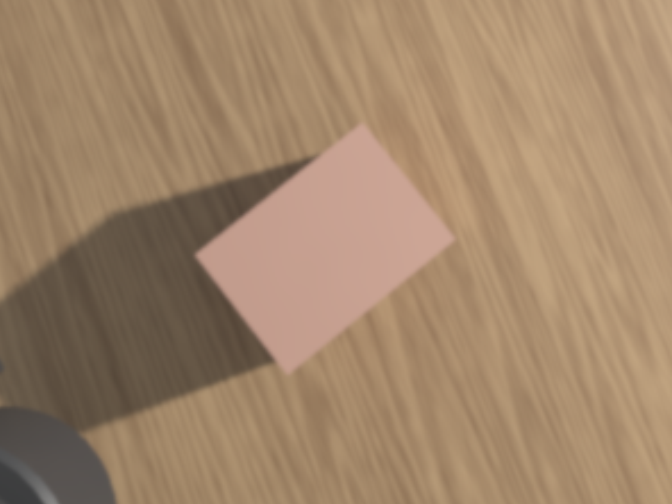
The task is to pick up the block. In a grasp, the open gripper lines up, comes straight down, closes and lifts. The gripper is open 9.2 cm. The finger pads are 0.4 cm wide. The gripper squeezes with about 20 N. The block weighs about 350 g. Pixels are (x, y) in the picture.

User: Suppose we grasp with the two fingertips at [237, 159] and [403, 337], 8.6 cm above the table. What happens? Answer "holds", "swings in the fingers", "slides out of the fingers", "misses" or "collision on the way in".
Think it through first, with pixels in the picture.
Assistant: Way in: clear.
Between the pads: nothing. They close 0.2 cm short of it.
Answer: misses
